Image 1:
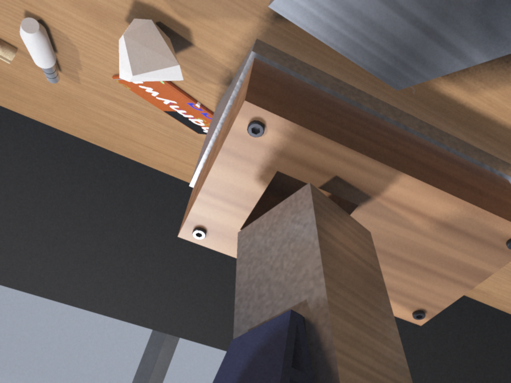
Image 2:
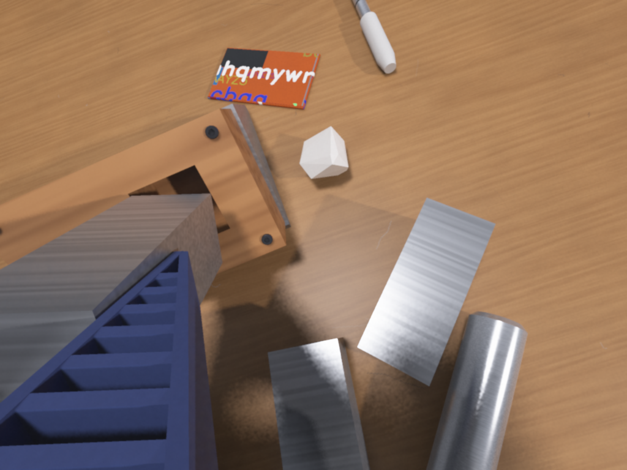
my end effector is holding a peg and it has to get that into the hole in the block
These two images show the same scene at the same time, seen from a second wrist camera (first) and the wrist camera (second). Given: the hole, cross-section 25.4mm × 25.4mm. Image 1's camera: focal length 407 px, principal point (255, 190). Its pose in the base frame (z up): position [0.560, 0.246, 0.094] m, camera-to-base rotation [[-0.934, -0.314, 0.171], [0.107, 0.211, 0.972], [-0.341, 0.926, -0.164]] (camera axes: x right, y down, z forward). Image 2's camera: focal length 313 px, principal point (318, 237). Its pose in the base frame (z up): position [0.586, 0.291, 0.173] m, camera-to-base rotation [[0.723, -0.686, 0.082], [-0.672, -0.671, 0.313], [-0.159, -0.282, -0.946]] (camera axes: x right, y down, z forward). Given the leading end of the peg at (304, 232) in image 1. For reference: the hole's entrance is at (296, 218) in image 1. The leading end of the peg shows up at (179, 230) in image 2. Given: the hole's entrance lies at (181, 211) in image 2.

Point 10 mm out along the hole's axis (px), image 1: (296, 243)
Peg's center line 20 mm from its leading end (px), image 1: (311, 296)
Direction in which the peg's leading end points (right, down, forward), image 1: [0.00, -0.67, 0.74]
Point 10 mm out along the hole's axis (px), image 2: (172, 221)
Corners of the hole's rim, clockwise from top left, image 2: (127, 193), (194, 164), (230, 228), (168, 254)
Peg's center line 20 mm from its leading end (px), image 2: (152, 259)
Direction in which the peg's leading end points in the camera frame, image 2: [-0.03, -0.41, 0.91]
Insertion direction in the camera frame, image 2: [-0.12, -0.38, 0.92]
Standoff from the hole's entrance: 9.3 mm
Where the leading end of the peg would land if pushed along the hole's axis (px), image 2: (186, 221)
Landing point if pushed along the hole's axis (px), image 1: (303, 209)

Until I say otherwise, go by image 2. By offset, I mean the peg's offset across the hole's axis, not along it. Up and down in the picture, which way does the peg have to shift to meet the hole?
Up

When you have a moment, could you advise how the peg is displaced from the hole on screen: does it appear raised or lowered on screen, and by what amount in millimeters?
Lowered, 3.8 mm

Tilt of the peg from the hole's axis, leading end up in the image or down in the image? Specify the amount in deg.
1.8° up

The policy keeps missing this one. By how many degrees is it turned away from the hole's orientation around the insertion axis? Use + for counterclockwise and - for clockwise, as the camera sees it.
-20.2°
